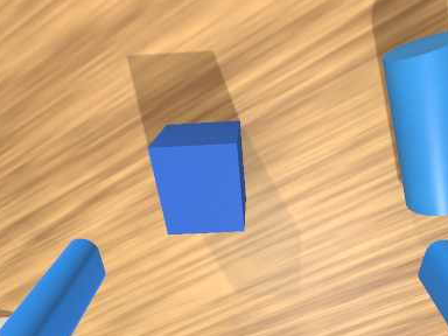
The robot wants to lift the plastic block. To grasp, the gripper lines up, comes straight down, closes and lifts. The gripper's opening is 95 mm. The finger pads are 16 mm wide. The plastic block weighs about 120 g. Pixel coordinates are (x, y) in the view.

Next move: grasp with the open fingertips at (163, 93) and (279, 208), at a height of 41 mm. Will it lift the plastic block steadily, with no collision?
No.
